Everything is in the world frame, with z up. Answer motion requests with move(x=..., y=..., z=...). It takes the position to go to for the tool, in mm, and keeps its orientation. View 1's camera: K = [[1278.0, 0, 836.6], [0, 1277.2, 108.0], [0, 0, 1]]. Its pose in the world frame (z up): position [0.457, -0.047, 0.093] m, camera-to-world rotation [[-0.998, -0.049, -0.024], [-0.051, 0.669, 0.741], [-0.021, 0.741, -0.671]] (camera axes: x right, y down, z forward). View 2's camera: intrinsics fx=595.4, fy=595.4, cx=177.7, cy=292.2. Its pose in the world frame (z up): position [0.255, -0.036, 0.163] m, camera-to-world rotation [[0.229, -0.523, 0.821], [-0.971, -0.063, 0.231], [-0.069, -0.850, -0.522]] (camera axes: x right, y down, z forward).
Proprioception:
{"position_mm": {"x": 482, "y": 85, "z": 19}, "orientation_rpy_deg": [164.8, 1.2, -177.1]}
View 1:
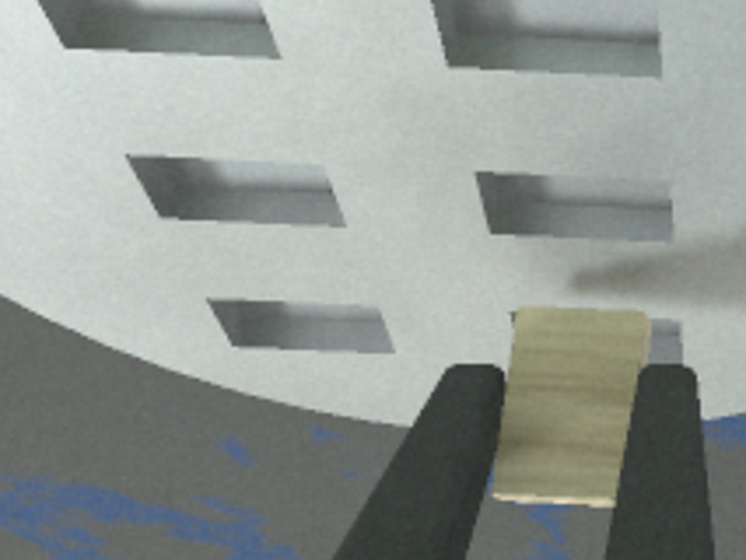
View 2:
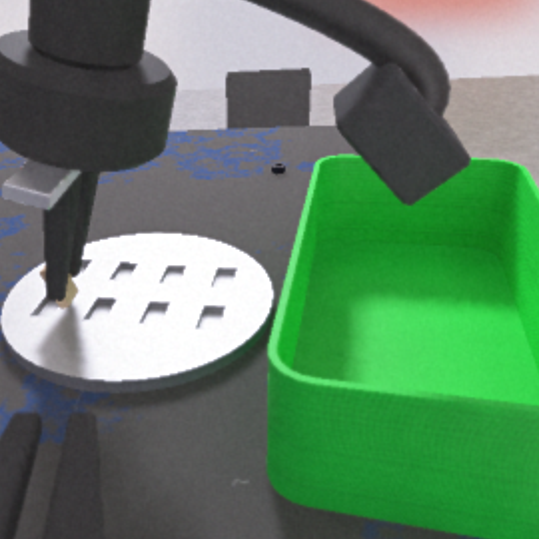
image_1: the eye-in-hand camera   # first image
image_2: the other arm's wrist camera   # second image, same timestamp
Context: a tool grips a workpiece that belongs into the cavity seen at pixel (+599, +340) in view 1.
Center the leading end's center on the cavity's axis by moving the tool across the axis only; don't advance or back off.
move(x=482, y=97, z=19)
